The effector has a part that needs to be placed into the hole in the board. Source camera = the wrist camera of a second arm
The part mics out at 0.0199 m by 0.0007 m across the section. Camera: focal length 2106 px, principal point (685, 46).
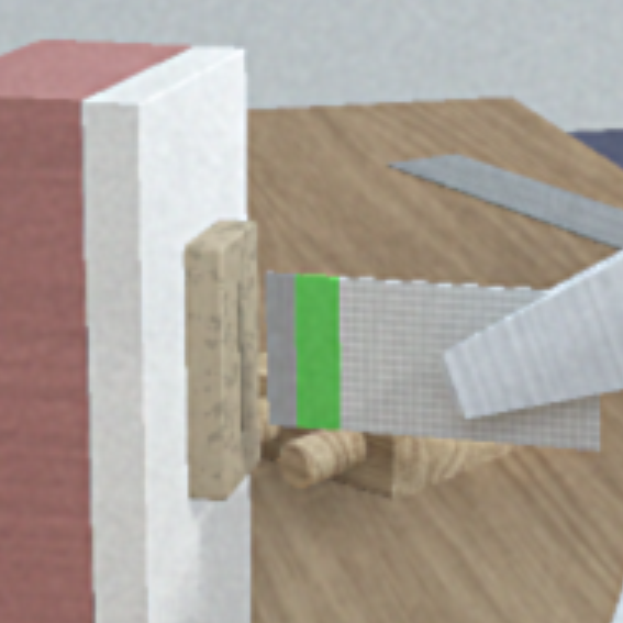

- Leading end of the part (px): (267, 348)
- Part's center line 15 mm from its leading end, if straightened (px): (382, 355)
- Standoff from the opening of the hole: 4.0 mm
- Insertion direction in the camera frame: [-0.99, -0.04, 0.11]

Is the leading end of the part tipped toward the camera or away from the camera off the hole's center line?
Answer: Away

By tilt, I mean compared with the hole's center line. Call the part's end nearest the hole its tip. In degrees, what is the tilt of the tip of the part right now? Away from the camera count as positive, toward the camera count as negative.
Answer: +7°

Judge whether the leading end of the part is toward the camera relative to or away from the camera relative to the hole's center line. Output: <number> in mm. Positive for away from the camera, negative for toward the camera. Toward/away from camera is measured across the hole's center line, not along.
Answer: -2.3

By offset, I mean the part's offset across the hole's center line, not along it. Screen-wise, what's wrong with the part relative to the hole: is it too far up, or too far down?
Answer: It's too far up on the screen.

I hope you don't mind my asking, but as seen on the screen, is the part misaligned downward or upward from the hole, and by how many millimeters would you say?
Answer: Upward, 1.5 mm
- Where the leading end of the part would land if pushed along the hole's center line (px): (237, 347)
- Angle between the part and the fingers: 24 degrees

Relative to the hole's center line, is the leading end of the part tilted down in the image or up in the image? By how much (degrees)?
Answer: 1 degree up
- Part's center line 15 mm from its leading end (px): (378, 356)
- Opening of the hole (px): (242, 359)
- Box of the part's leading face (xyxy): [265, 273, 270, 423]

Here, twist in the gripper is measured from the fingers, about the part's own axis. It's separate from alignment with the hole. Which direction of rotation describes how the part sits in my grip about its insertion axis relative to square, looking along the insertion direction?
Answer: Counterclockwise

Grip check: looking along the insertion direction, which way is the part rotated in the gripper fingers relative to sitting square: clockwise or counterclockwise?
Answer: Counterclockwise
